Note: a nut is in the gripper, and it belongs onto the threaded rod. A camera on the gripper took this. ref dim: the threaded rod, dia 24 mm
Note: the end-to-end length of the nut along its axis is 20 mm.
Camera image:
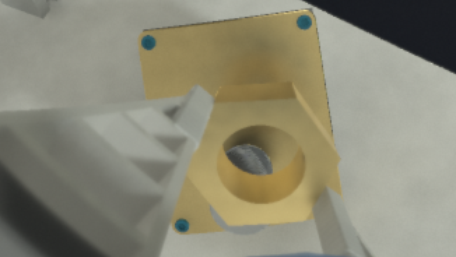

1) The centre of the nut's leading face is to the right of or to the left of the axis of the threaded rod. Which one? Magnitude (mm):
right, 4.6 mm

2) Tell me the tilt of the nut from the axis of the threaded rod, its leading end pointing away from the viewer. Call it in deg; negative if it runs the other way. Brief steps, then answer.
Leading end at (260, 141)
20 mm back along its center line: (261, 165)
If it were straight, that would be at (260, 158)
The difference has a component of 7.5 px away from the viewer
At about 3.36 px/mm, that's 7.5 / 3.36 = 2.2 mm
Its rear end leans asin(2.2 / 20) = 6° that way, so its leading end points toward the viewer
Final answer: -6

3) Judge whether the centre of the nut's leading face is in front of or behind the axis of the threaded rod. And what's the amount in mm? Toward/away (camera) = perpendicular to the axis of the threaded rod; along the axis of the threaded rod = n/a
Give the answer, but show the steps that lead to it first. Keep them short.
Leading end at (260, 141), threaded rod at (242, 207)
Gap along the axis ≈ 8.1 mm
Pushed straight on, it lands at (260, 135)
Its miss has a component of 73.5 px toward the viewer
Scale that way ≈ 2.69 px/mm
Offset = 73.5 / 2.69 = 27.3 mm
Final answer: in front, 27.3 mm
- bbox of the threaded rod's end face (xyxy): [211, 179, 273, 234]
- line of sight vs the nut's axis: 20°
